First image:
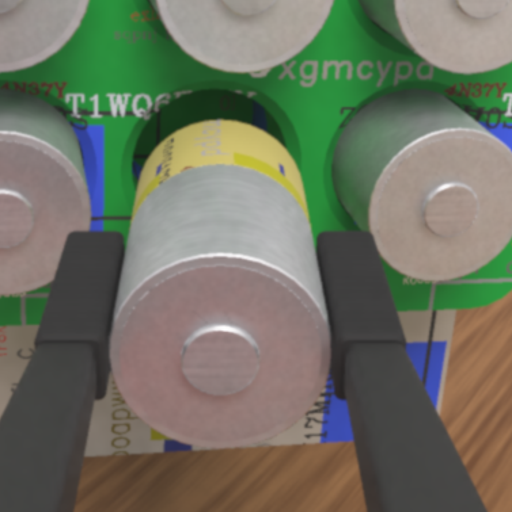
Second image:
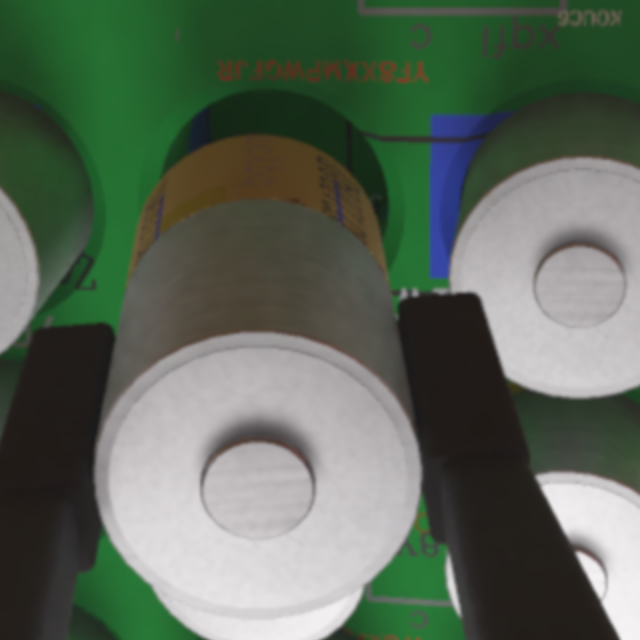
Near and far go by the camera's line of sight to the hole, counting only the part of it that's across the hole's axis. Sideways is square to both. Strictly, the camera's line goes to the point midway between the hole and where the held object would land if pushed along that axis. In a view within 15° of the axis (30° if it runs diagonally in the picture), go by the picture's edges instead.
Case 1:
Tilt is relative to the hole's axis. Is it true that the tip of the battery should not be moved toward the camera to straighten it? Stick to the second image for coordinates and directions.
No
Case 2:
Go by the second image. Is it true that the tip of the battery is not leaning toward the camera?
Yes
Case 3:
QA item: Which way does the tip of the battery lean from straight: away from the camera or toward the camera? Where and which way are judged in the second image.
The tip leans 5° away from the camera.
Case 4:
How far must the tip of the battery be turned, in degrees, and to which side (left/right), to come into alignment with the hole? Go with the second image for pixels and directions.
9 degrees, right
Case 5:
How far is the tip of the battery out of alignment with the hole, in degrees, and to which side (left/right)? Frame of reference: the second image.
9 degrees, left
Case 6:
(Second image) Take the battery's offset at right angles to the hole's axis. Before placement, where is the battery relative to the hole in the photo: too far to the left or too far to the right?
It's too far to the right.
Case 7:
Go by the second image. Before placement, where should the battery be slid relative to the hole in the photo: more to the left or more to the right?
It should be slid more to the left.
